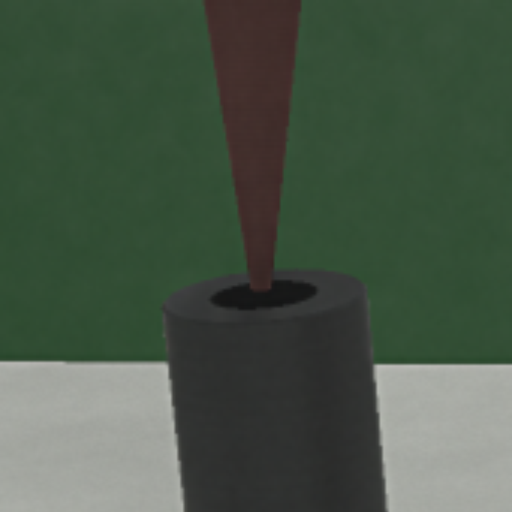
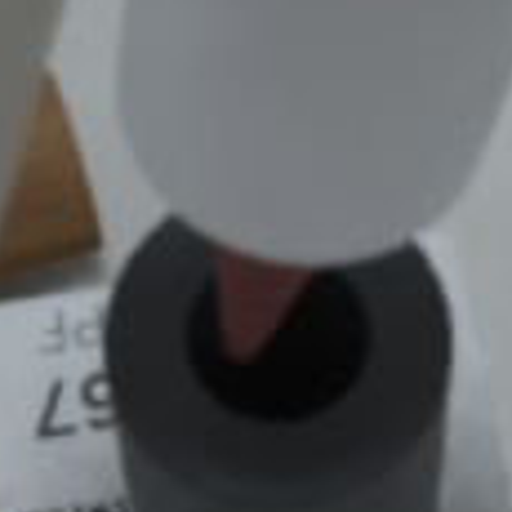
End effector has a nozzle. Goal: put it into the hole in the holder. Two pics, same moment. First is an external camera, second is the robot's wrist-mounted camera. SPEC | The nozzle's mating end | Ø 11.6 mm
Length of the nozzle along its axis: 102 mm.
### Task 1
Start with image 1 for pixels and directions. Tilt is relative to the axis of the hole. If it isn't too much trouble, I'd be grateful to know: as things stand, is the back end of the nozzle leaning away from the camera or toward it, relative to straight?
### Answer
Away
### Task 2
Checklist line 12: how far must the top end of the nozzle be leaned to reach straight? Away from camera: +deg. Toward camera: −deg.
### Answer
-6°
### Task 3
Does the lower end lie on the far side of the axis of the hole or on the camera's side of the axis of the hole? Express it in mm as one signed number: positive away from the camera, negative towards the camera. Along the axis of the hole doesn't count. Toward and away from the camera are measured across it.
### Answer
-2.6
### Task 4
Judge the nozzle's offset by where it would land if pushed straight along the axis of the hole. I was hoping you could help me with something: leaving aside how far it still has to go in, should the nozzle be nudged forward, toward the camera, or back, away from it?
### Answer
back
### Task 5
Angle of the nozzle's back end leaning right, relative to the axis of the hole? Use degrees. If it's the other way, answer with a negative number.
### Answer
4
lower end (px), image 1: [261, 288]
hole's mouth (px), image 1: [264, 294]
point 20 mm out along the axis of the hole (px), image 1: [246, 124]
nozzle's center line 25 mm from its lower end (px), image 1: [254, 69]
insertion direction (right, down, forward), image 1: [0.07, 0.92, 0.38]
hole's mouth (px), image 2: [277, 334]
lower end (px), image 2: [242, 342]
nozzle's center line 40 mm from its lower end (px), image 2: [313, 50]
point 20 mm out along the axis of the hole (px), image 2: [272, 202]
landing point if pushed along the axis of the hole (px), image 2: [243, 350]
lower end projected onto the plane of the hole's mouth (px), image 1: [262, 300]
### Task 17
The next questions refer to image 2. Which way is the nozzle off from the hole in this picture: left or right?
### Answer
left
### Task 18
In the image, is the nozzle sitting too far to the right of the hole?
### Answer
No
